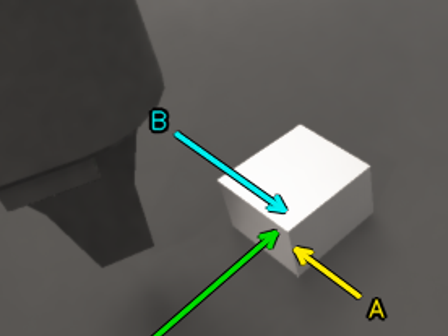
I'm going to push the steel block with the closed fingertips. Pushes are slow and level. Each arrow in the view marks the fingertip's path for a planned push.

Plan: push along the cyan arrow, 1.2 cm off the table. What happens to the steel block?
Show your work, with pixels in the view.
The push goes from [177, 134] to [283, 210].
In the view, it goes mostly right.
The center of mass is at [299, 196].
The push's line passes below the center of mass.
Pushing right, below the center of mass, turns it counterclockwise.
Answer: It slides, and turns counterclockwise by about 20° (seen from above).
